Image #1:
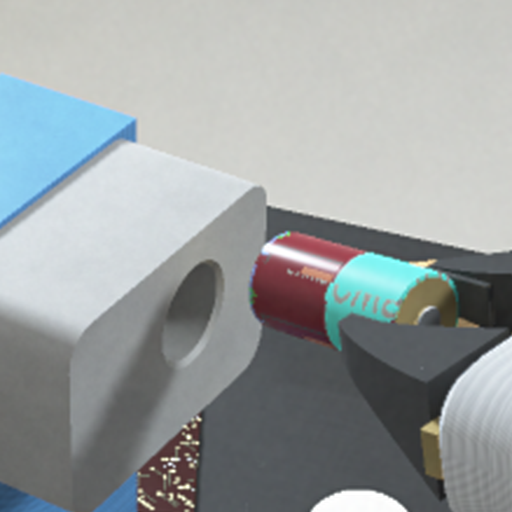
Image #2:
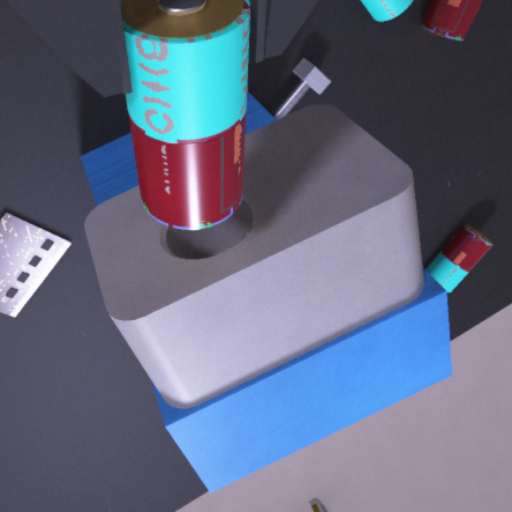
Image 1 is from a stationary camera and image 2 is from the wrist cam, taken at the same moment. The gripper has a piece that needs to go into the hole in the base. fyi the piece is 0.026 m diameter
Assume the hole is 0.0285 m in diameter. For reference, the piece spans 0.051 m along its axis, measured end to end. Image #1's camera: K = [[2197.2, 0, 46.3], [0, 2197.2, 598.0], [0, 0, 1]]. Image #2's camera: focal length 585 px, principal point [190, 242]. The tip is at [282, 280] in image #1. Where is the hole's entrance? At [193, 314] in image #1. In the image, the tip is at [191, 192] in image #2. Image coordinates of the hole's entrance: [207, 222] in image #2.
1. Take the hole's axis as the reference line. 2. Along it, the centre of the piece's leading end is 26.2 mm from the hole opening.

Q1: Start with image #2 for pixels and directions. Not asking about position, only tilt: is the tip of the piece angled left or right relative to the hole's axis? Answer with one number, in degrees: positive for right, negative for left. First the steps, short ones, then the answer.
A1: Tip at [191, 192]
30 mm back along its center line: [186, 93]
If it were straight, that would be at [148, 89]
The difference has a component of 33.0 px right
At about 4.58 px/mm, that's 33.0 / 4.58 = 7.2 mm
Its rear end leans asin(7.2 / 30) = 14° that way, so its tip points left
So: -14
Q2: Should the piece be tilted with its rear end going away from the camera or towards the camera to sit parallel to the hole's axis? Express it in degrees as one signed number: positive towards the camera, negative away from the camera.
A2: -12
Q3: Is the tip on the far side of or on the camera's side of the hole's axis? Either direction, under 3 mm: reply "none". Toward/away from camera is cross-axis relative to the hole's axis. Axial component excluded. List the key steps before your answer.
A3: Image #2: tip at [191, 192], hole at [207, 222]
Image #1: tip at [282, 280], hole at [193, 314]
Let g be the gap along the axis, d the offset away from image #2's camera, and s the offset to the right in image #2
s ≈ -0.7 mm
In image #2 it looks 8.5 mm out along the axis: 0.79 g + 0.61 d = 8.5
In image #1 it looks -16.6 mm across the axis (down is positive): 0.82 d + 0.57 s = -16.6
Solving: g = 26.0 mm, d = -19.8 mm
So: camera's side
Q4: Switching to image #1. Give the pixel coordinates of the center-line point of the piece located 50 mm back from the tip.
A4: [425, 323]
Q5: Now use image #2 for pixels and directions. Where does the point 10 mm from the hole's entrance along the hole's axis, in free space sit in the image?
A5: [196, 198]
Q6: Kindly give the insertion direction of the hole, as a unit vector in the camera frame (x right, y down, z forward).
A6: [0.32, 0.71, 0.63]
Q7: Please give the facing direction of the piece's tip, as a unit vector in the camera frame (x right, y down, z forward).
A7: [0.04, 0.65, 0.76]
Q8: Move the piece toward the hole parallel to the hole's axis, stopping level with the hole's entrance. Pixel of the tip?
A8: [221, 263]
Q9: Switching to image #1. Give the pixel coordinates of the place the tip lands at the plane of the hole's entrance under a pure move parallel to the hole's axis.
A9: [199, 250]
